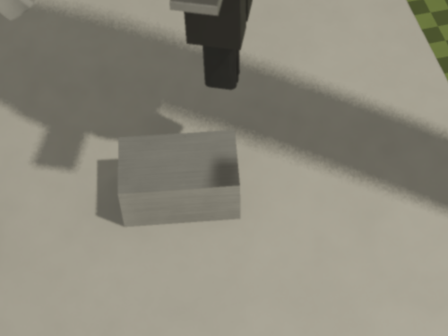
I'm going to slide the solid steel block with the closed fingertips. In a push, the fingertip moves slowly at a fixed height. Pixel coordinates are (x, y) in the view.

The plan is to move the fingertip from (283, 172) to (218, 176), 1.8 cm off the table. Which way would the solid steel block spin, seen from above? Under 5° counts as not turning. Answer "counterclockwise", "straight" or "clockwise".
straight
